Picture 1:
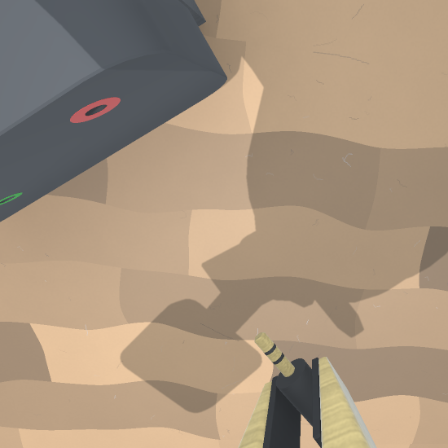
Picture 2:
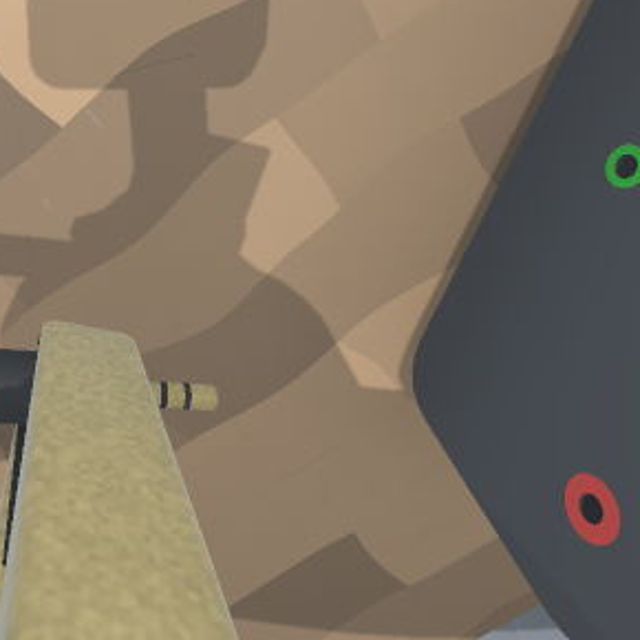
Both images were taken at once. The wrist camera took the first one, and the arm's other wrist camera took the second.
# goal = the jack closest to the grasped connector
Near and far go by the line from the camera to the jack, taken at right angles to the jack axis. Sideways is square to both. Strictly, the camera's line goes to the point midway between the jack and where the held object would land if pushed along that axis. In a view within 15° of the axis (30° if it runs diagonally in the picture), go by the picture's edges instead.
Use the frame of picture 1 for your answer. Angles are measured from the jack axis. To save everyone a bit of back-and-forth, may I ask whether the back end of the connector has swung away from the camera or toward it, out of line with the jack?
Toward
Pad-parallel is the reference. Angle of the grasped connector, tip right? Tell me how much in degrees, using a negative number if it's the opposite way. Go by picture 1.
-6.5
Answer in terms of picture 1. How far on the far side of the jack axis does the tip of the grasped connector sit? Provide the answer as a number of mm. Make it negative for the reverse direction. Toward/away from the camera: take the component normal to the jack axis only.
6.0
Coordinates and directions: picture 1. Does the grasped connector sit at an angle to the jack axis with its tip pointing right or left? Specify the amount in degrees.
4.7° left
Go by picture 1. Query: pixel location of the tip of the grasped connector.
(258, 335)
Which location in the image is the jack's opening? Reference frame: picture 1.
(96, 110)
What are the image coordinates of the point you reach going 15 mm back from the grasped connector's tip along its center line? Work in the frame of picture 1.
(292, 375)
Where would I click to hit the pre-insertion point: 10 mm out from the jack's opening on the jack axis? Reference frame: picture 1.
(130, 158)
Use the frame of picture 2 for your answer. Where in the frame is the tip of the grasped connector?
(215, 397)
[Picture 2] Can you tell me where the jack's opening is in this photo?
(591, 508)
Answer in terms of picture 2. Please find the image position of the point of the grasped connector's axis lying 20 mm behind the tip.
(83, 390)
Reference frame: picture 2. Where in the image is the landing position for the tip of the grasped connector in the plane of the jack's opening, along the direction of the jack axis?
(573, 465)
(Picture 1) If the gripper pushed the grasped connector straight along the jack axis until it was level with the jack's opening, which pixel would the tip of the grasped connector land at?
(101, 116)
